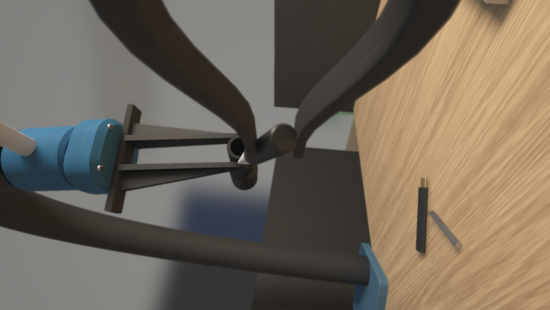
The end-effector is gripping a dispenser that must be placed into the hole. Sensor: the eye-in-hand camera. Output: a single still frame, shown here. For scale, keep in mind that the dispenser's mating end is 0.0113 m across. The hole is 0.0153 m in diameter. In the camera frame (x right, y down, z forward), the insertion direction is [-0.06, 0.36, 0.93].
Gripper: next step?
Swing the dispenser's back end 12.3° left and 15.5° away from the camera, pivoting on its tip. Move the dispenser 2.7 mm right and 14.3 mm away from the camera. Then slide it straight in.
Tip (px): (239, 162)
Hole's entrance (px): (240, 146)
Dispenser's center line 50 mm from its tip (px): (256, 153)
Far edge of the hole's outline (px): (238, 137)
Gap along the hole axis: 5.3 mm
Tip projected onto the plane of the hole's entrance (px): (239, 164)
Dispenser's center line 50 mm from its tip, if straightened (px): (233, 132)
